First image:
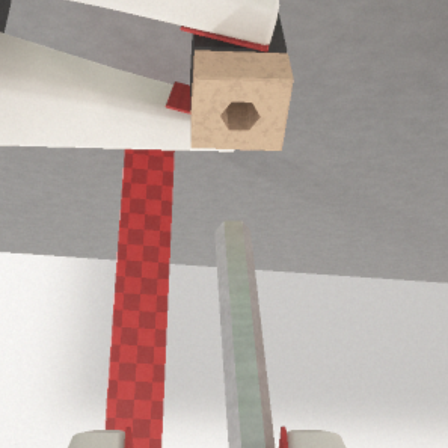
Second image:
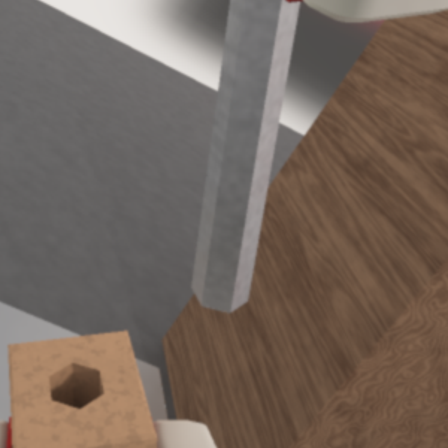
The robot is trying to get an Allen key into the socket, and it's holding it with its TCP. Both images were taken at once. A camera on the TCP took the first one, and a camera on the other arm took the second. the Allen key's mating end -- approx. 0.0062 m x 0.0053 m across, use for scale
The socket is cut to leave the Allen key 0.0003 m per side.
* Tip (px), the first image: (232, 229)
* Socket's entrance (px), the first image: (240, 116)
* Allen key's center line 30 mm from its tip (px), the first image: (247, 396)
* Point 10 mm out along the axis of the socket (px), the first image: (244, 154)
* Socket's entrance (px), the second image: (76, 384)
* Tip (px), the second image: (218, 296)
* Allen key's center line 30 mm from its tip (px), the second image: (259, 32)
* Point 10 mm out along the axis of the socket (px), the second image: (73, 316)
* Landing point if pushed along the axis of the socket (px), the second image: (213, 371)
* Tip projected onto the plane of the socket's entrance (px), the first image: (229, 186)
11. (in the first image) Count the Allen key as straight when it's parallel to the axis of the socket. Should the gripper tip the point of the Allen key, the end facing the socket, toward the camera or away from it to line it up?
Away from it
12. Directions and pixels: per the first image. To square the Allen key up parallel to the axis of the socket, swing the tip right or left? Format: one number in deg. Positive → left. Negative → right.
-1
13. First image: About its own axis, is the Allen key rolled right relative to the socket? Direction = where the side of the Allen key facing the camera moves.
No
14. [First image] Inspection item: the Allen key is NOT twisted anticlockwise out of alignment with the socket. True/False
False
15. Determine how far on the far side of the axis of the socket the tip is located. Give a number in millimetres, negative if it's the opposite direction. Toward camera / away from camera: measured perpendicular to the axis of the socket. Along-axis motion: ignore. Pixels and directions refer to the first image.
16
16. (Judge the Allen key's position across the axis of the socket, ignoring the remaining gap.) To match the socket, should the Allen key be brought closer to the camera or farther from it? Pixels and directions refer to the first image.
Closer
